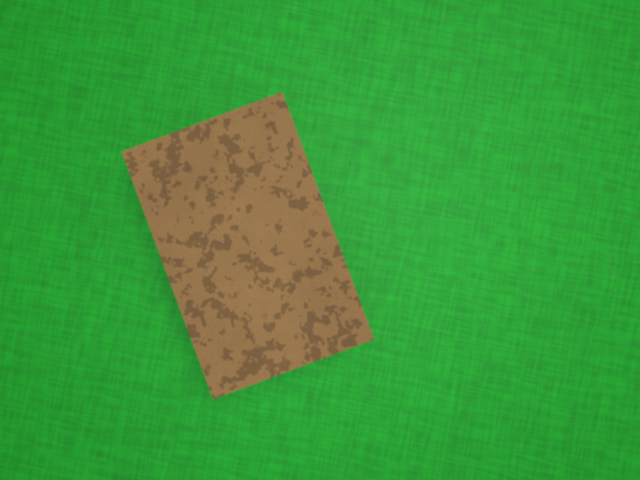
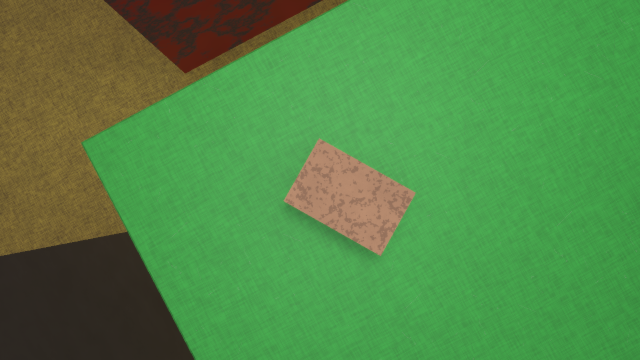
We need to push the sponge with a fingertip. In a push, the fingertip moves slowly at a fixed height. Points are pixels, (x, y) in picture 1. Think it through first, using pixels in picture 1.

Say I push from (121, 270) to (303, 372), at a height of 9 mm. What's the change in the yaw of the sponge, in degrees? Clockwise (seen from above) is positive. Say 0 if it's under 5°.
Center of mass: (252, 245)
Looking along the push, its line passes 33 mm right of the center of mass.
Pushing on the right turns it counterclockwise.
Answer: -30
